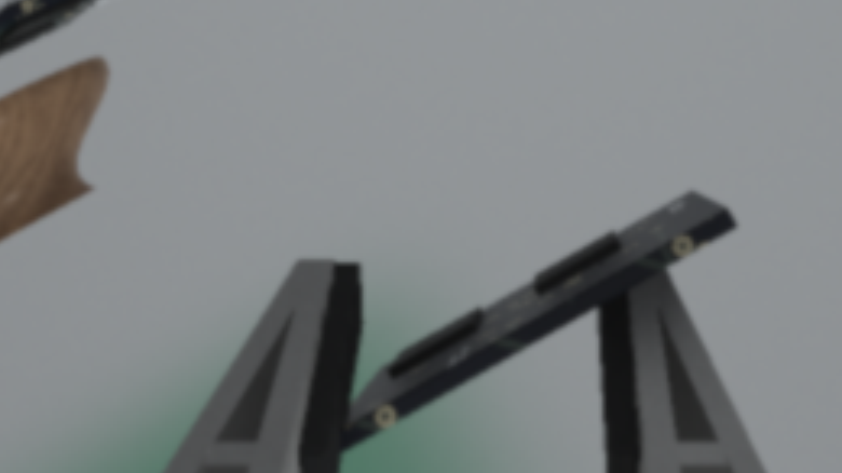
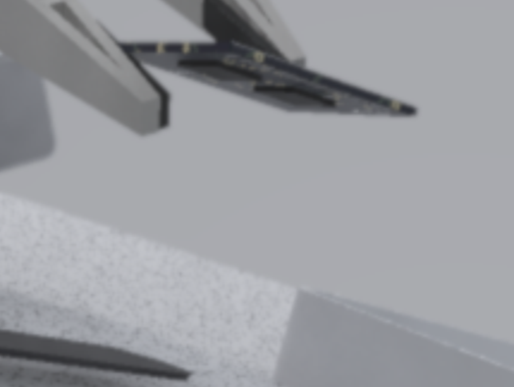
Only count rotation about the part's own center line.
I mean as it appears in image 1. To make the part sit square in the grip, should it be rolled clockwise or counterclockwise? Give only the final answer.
Clockwise
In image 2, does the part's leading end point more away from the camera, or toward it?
Toward
